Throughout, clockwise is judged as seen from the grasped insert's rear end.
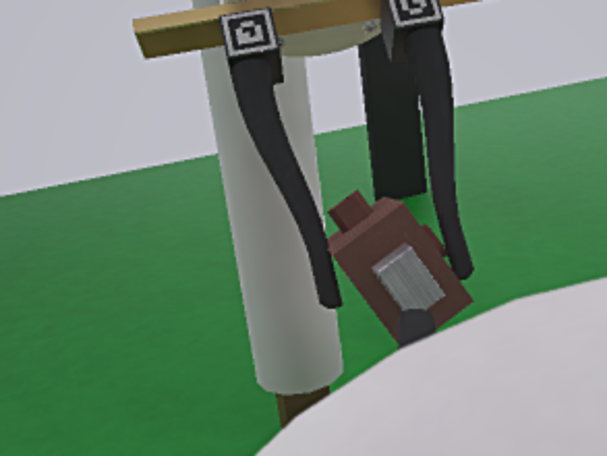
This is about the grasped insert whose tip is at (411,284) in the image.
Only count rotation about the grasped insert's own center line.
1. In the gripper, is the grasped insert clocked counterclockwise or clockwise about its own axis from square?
Clockwise
